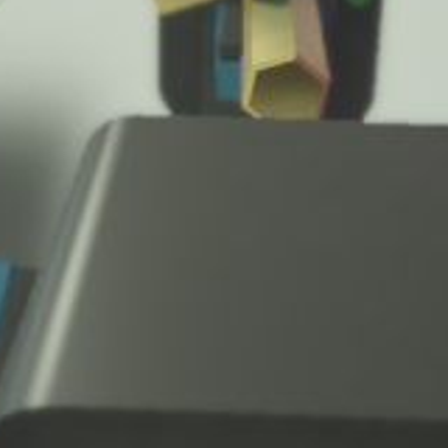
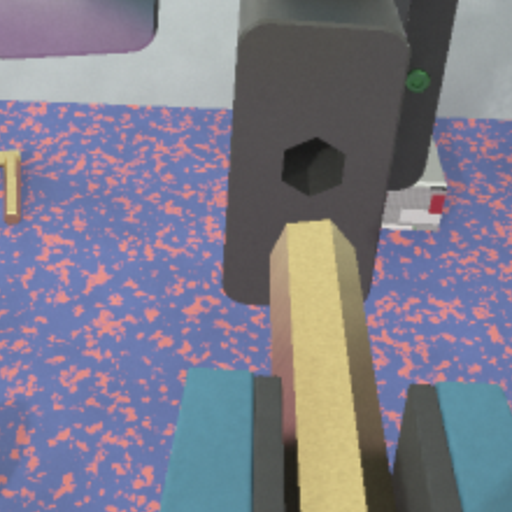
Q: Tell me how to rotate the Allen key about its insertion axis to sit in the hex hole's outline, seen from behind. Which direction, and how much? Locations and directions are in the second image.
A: Counterclockwise, 19 degrees
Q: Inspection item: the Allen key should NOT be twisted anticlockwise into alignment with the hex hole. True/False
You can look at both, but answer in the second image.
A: False
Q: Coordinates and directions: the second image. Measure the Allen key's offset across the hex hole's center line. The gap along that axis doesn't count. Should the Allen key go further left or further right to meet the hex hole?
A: right
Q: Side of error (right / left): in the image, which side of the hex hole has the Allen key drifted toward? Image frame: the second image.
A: Left
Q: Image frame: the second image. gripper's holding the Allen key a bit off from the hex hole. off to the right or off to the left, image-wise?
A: to the left
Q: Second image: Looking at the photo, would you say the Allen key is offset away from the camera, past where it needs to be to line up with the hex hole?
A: No
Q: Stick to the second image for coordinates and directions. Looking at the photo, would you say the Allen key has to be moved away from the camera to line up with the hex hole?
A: Yes
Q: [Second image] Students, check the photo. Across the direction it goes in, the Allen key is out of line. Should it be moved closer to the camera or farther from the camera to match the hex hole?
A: Farther
